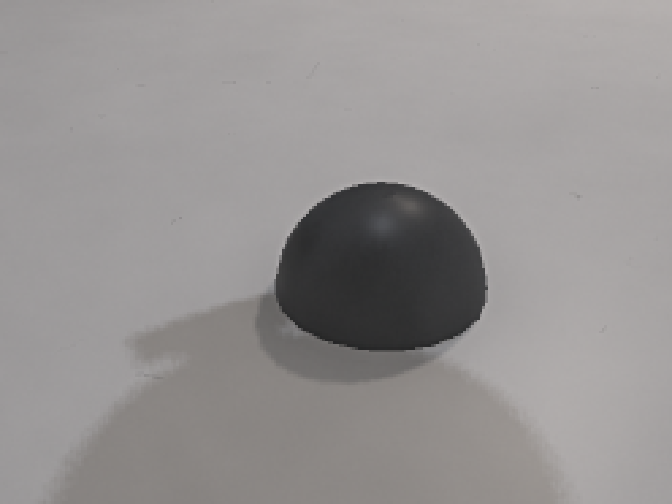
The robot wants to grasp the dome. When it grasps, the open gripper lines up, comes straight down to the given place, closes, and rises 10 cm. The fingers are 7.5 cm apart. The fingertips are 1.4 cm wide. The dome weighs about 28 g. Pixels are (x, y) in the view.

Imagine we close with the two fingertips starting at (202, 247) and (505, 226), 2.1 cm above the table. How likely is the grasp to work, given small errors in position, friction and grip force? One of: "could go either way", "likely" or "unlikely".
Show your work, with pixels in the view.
Way in: clear.
The fingers overlap it by 0.7 cm from their tips.
They meet a corner or a slope.
That's too steep for friction to hold.
Answer: unlikely
